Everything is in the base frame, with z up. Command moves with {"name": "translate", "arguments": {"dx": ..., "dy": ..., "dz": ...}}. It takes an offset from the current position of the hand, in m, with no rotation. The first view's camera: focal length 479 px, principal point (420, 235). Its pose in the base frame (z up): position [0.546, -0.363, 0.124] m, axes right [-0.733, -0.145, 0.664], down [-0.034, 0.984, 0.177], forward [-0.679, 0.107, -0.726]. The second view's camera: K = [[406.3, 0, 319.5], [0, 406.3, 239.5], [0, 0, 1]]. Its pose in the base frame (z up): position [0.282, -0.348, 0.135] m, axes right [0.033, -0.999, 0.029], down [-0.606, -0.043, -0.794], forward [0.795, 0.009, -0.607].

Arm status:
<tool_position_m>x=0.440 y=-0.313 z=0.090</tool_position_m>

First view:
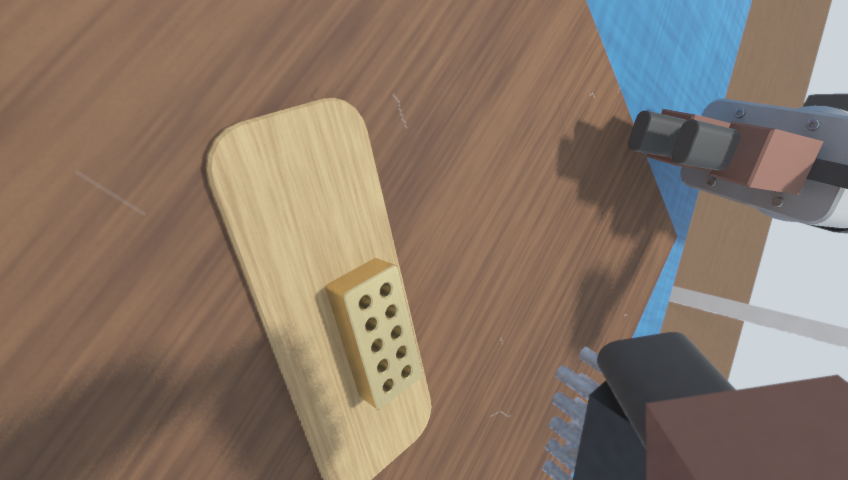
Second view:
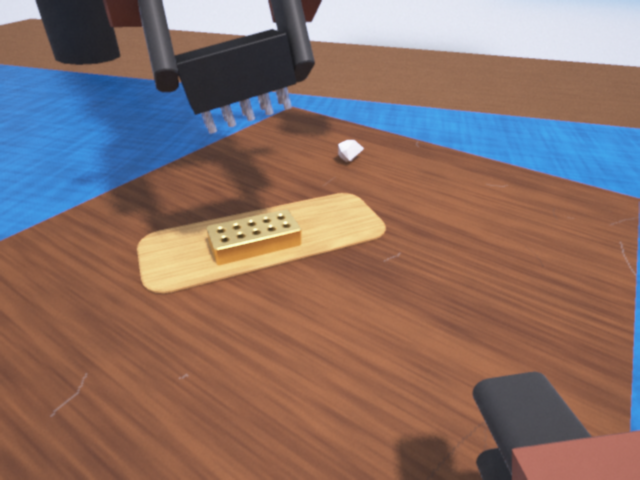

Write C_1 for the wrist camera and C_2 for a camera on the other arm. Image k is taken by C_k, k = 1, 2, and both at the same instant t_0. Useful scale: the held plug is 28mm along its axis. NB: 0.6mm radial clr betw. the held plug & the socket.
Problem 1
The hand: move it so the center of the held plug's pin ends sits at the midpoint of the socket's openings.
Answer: {"name": "translate", "arguments": {"dx": 0.005, "dy": 0.003, "dz": -0.060}}
